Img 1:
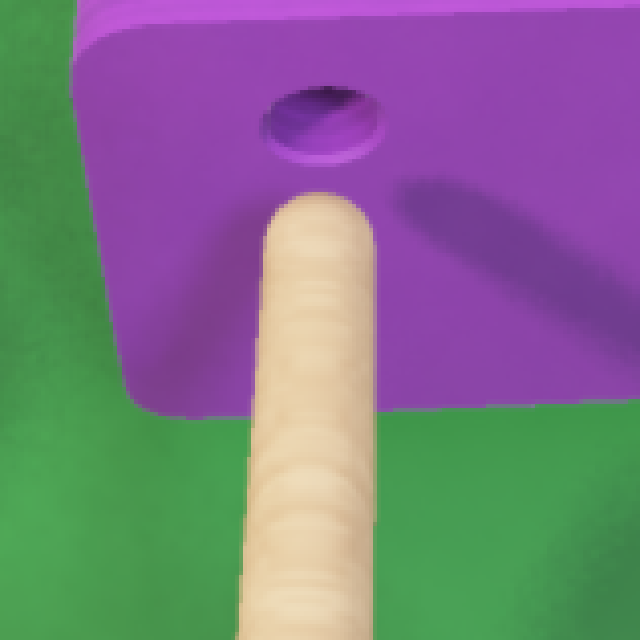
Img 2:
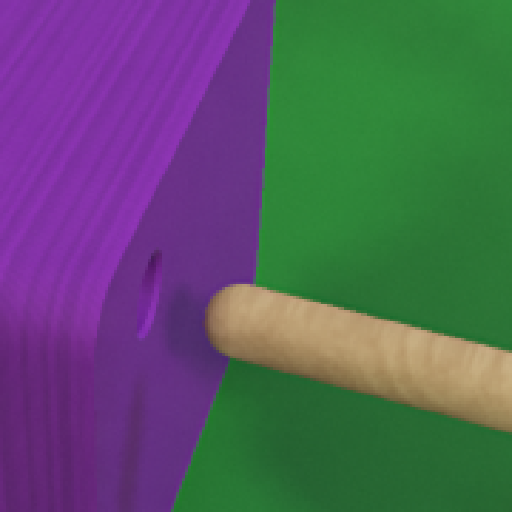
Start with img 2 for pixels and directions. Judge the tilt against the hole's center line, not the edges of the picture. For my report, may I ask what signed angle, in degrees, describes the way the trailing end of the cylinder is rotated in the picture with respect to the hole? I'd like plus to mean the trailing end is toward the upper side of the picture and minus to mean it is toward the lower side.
-3.4°
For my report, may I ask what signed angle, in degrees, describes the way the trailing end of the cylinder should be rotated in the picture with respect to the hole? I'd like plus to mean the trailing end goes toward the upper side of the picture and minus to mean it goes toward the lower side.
+3.4°
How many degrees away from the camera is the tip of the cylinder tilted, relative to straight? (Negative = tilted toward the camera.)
3.6°
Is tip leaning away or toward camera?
away
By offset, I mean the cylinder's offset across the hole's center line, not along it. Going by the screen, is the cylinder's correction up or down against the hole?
The correction is up on the screen.
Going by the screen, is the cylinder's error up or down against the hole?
The error is down on the screen.
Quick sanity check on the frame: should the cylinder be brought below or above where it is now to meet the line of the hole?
Above
